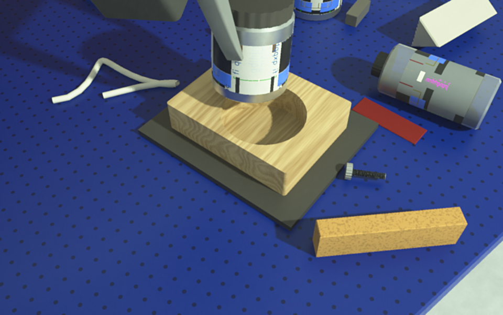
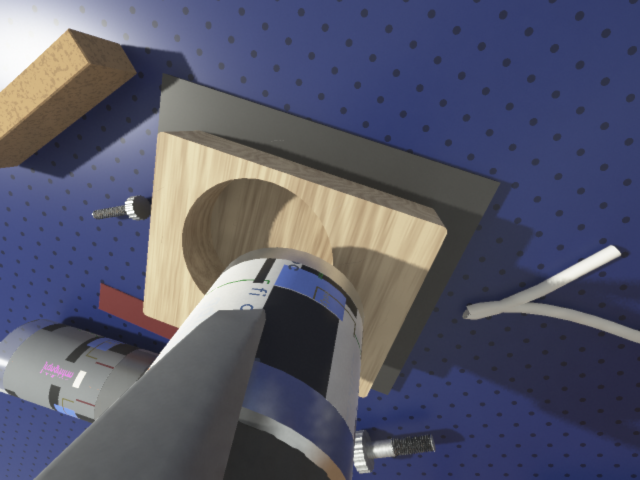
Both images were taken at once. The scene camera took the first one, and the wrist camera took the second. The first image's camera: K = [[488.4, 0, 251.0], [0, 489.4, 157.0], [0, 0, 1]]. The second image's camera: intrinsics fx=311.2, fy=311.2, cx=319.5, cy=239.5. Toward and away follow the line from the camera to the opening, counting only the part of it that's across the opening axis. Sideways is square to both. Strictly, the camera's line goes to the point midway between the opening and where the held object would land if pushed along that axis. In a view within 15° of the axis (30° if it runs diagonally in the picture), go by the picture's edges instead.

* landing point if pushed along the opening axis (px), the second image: [296, 294]
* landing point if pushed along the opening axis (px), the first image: [249, 94]
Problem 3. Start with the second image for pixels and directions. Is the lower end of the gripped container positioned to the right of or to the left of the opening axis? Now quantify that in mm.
right, 26.4 mm
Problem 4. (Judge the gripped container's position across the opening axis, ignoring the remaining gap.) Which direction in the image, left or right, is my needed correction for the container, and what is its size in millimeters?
Left, 26.4 mm
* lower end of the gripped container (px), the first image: [249, 83]
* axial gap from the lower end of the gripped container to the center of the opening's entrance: 12.9 mm
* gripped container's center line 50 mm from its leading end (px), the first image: [252, 30]
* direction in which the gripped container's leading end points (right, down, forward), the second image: [0.17, -0.48, 0.86]
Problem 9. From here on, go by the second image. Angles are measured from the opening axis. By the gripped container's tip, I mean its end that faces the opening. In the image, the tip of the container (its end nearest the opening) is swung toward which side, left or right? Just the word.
left
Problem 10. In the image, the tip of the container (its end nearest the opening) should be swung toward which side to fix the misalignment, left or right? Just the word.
right
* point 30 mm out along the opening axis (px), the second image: [225, 288]
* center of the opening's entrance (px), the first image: [263, 112]
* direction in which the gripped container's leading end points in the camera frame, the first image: [-0.05, 0.75, 0.66]
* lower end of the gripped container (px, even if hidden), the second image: [289, 308]
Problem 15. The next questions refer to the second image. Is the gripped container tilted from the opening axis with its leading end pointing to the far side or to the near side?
near side
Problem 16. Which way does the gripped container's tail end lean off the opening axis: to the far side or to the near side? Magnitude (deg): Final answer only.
far side, 7°
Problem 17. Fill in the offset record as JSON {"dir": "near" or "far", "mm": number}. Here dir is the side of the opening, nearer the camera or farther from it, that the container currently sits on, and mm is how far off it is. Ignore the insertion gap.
{"dir": "far", "mm": 3.7}
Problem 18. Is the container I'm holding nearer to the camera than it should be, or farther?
It's farther than it should be.
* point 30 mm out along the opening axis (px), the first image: [264, 86]
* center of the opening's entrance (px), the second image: [254, 257]
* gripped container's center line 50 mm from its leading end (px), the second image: [247, 419]
